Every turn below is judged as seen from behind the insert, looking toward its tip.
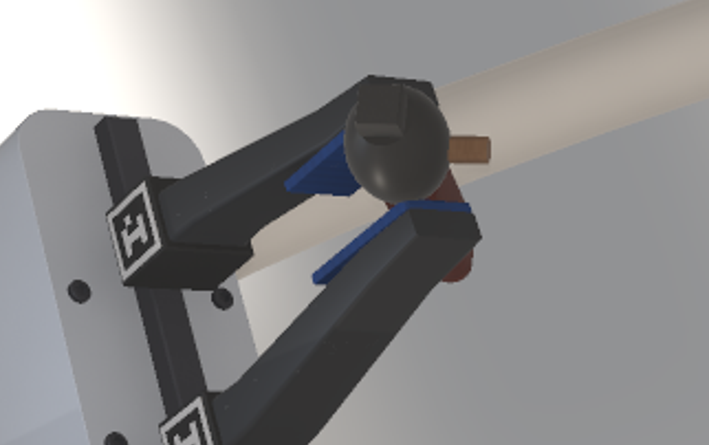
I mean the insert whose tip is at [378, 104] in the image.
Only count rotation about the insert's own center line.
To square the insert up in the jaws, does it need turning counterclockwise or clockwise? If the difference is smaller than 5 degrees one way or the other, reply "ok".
Clockwise
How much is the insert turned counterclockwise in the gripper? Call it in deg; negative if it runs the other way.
22
